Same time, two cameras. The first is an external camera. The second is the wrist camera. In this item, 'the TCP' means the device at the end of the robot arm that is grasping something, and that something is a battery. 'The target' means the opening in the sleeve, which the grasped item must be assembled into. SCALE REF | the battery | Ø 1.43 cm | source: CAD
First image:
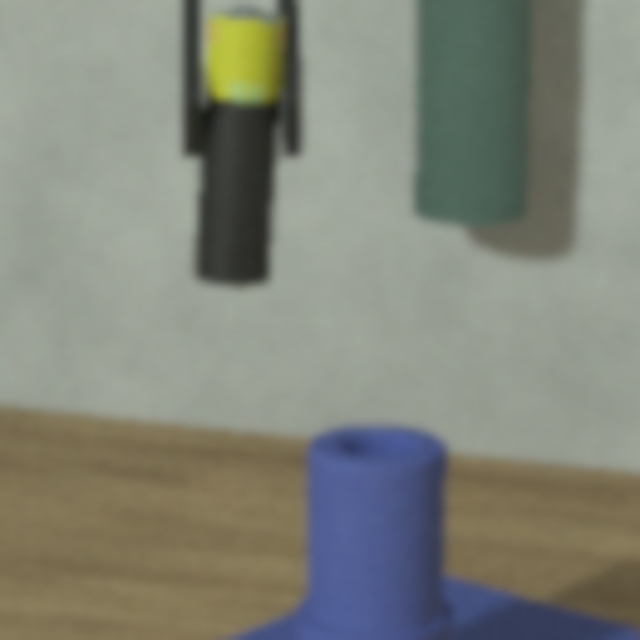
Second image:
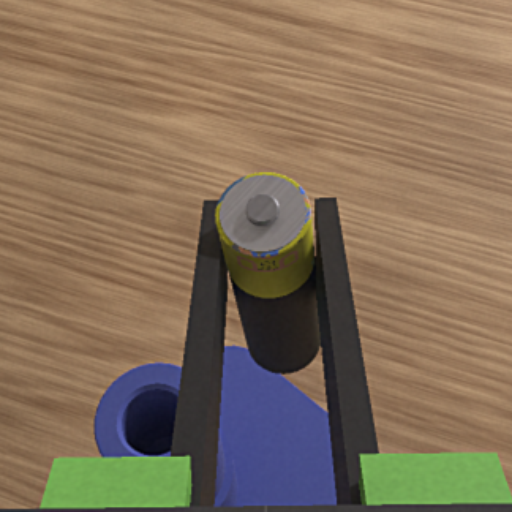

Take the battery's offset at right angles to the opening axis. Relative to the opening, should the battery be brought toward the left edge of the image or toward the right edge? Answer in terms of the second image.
It should be brought toward the left edge.

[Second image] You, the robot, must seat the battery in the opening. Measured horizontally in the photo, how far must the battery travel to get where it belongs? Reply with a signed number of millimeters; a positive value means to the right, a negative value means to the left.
-28.7 mm

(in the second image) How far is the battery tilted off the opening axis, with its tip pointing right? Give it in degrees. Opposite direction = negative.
3

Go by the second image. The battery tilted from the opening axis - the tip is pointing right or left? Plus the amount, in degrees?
right, 3°

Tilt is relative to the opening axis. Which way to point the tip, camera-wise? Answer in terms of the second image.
Toward the camera.

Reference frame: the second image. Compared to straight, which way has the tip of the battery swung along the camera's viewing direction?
Away from the camera

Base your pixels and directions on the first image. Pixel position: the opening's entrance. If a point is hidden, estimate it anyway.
(378, 444)

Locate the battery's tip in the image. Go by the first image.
(231, 279)

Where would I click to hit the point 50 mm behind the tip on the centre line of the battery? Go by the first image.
(247, 14)

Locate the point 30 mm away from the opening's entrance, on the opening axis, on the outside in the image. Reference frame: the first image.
(381, 292)

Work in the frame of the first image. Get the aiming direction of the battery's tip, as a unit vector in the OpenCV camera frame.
[-0.07, 0.97, 0.21]

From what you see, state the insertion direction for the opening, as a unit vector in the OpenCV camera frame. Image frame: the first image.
[-0.03, 0.97, 0.25]

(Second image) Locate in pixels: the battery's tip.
(283, 338)

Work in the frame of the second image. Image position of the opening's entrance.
(154, 420)

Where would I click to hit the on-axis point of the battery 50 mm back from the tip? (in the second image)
(262, 212)

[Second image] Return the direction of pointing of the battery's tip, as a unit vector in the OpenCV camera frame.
[0.09, 0.55, 0.83]

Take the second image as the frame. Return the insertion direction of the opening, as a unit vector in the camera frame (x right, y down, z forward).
[0.04, 0.58, 0.81]

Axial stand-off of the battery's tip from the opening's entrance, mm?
33.4 mm

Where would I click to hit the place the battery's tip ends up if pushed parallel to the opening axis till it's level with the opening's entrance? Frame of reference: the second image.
(285, 401)

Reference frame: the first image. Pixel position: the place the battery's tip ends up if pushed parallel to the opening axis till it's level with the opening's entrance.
(229, 450)

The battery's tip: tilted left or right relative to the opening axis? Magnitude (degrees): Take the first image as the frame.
left, 3°

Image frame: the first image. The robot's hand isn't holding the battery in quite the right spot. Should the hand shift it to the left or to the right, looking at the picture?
It should shift it to the right.

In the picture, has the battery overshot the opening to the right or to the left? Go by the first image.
It has overshot to the left.

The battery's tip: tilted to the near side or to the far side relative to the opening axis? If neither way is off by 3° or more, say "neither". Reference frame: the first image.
neither
